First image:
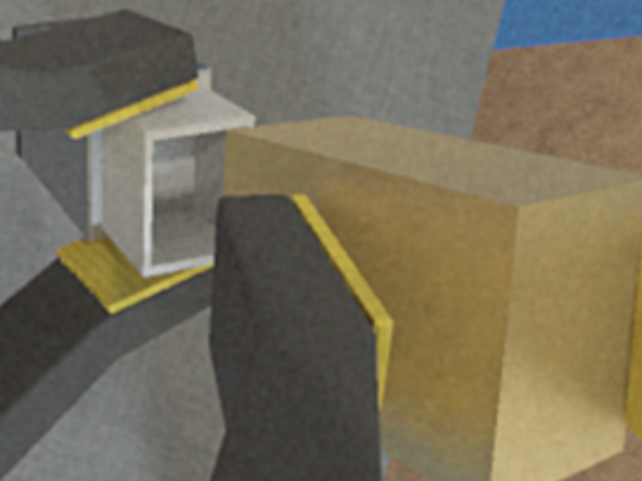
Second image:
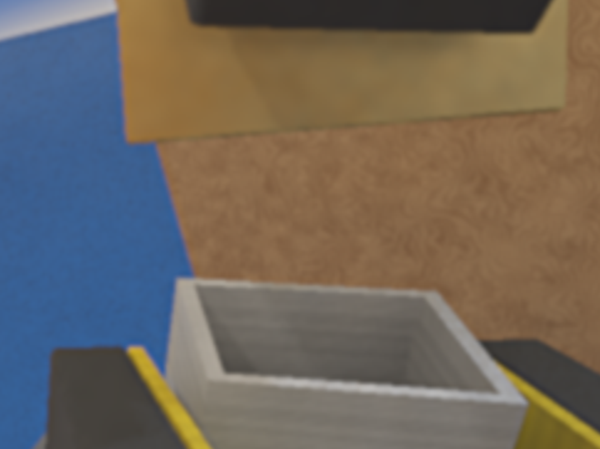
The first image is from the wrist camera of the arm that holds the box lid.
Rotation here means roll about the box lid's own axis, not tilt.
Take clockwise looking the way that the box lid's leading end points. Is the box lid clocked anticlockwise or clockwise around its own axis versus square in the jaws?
clockwise
